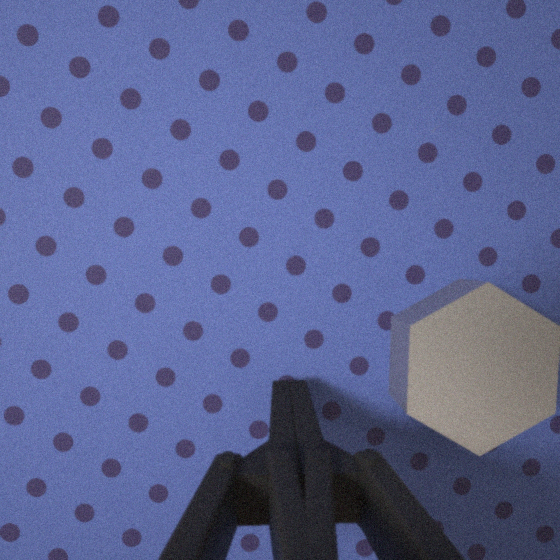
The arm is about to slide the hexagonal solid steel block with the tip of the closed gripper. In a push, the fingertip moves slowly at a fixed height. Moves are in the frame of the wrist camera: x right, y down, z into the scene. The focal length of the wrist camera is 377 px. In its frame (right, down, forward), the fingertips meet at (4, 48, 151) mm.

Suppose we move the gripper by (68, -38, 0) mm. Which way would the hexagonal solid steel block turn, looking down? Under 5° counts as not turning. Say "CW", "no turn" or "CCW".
CW
